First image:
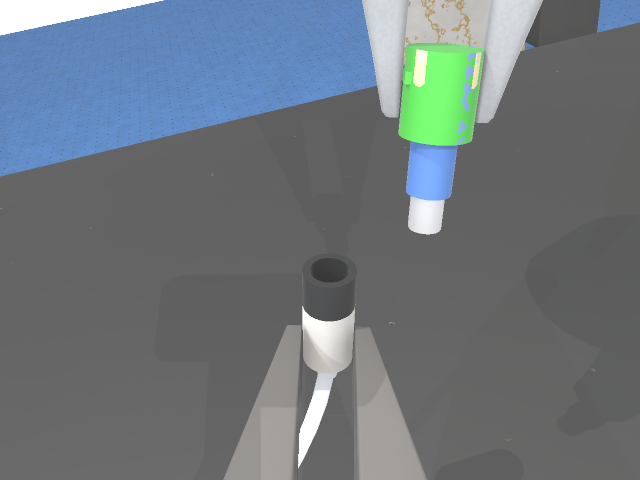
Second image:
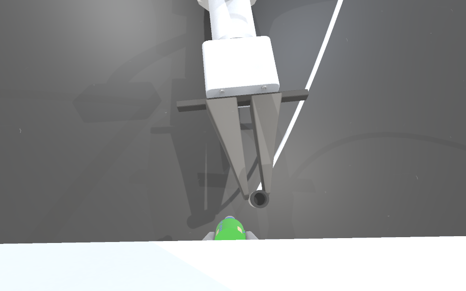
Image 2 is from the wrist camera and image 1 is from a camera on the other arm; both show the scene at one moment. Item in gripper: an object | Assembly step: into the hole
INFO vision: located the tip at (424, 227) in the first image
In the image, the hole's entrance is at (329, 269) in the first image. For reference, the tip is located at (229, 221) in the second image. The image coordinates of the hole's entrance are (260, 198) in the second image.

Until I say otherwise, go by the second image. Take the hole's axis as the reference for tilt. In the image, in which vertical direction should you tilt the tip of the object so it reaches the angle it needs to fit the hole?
Down
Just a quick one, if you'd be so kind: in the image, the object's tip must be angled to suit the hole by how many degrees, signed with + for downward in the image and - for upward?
+11.5°
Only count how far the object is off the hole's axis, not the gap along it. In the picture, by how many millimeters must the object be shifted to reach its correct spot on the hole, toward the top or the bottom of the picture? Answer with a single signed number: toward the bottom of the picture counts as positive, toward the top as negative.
-13.9 mm
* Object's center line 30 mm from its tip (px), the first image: (439, 93)
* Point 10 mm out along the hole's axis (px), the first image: (330, 231)
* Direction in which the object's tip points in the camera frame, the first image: [-0.04, 0.91, 0.41]
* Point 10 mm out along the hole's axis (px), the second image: (262, 198)
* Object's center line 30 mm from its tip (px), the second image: (229, 237)
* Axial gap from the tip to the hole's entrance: 3.3 mm
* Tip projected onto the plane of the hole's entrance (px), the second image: (229, 221)
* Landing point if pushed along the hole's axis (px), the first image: (422, 239)
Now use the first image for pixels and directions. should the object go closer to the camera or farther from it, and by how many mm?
closer to the camera, 13.8 mm
